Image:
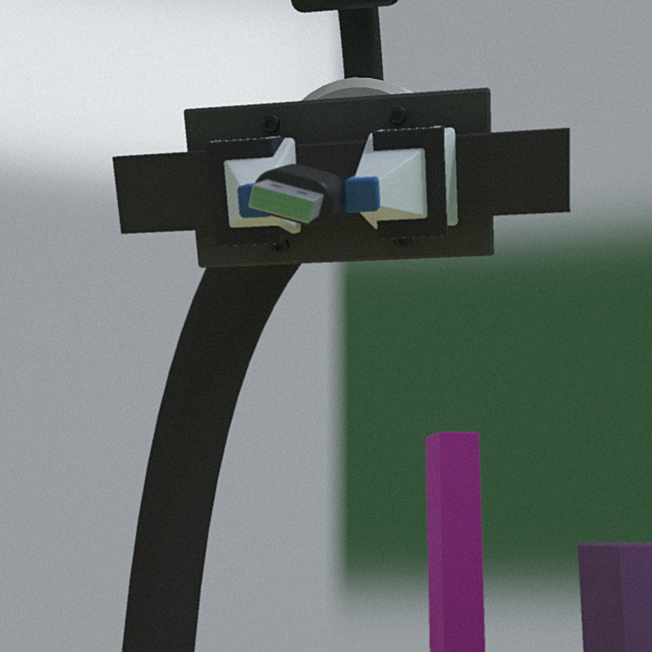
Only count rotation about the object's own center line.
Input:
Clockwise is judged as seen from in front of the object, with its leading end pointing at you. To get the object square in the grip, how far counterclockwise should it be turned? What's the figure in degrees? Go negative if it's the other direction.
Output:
18
